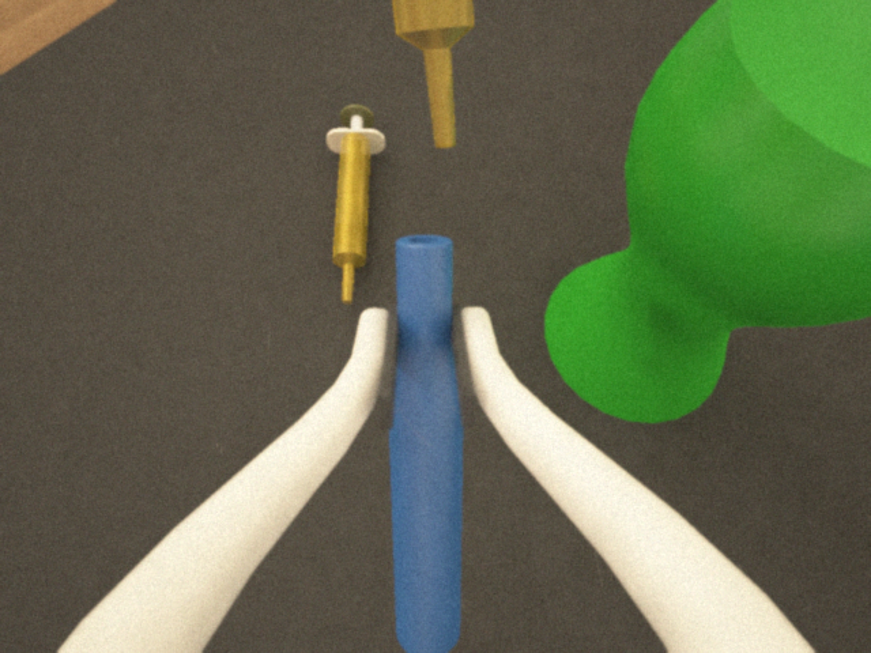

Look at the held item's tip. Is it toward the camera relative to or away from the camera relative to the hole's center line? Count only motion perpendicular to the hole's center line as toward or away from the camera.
away

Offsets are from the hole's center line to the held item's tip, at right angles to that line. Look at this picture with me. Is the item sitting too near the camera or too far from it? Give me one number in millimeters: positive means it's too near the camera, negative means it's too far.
-9.6 mm

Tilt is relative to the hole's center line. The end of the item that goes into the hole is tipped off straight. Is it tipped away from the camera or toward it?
away

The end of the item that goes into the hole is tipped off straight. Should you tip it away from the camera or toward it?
toward

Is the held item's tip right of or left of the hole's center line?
right

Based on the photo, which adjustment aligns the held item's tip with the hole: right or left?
left

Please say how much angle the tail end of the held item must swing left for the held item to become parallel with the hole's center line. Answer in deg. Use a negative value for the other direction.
-6

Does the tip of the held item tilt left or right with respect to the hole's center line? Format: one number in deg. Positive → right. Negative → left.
+6

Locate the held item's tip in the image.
(445, 145)

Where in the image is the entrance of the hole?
(424, 240)

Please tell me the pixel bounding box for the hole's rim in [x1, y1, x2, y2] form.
[408, 237, 440, 243]

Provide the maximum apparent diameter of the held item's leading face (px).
20 px

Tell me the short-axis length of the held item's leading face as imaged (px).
3 px

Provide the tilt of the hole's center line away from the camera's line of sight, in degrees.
79 degrees

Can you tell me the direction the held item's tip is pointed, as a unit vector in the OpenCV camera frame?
[0.10, 0.90, 0.43]

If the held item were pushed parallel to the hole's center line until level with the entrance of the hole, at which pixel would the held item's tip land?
(445, 231)

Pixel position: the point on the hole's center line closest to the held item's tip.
(423, 146)
